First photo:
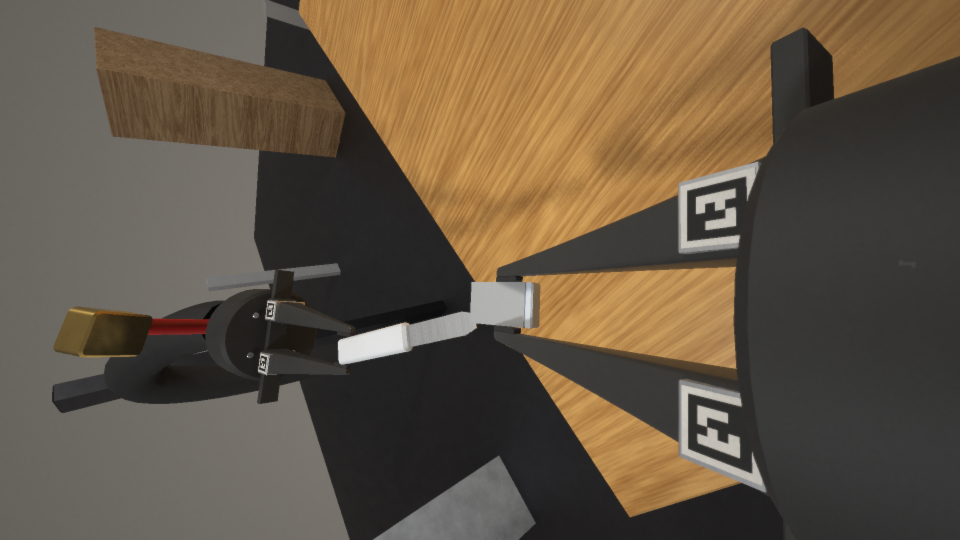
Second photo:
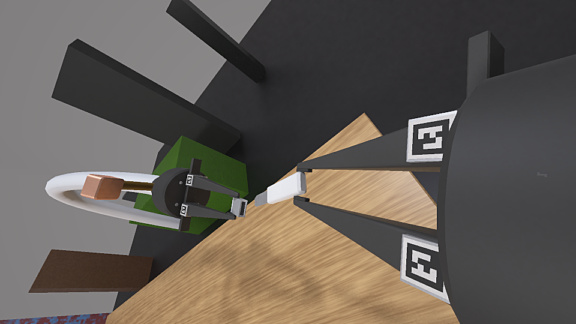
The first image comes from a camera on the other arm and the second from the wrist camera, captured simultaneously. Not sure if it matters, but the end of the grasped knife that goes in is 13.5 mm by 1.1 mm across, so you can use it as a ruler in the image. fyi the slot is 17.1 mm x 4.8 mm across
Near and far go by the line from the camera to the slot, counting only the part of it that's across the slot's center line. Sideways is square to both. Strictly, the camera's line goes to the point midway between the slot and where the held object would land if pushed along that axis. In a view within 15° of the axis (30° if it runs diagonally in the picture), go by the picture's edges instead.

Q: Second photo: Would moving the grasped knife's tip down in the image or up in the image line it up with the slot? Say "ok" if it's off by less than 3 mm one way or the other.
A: Down

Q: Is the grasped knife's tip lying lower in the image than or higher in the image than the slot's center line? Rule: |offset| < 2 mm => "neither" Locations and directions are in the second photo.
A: Higher

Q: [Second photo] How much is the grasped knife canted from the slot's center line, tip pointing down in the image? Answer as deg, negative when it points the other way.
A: 13

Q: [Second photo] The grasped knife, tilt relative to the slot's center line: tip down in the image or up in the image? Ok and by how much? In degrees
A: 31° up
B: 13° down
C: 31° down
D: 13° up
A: B

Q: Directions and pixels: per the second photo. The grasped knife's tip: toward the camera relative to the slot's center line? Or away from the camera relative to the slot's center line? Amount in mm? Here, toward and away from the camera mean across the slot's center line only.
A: 7.2 mm away

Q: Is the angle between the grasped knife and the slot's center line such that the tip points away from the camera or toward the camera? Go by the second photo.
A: Away

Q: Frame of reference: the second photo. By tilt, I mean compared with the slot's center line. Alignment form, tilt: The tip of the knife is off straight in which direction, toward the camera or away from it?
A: The tip is off straight by 9° away from the camera.
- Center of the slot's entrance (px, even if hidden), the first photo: (475, 302)
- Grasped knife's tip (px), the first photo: (475, 320)
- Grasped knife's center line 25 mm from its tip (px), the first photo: (440, 328)
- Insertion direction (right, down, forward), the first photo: [0.80, -0.01, -0.59]
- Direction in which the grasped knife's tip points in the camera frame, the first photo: [0.83, -0.27, -0.48]
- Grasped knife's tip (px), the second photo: (254, 201)
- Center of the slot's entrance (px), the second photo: (243, 208)
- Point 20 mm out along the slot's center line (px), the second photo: (248, 211)
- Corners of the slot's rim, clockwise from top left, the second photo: (242, 201), (245, 201), (243, 215), (240, 215)
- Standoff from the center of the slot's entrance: 7.9 mm
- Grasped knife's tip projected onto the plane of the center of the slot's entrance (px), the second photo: (252, 201)
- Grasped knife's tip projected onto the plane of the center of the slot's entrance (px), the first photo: (487, 321)

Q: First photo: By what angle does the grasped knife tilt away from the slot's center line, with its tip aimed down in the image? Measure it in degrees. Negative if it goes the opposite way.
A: -15

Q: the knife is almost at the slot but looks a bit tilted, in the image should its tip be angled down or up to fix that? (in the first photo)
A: its tip should be angled down.
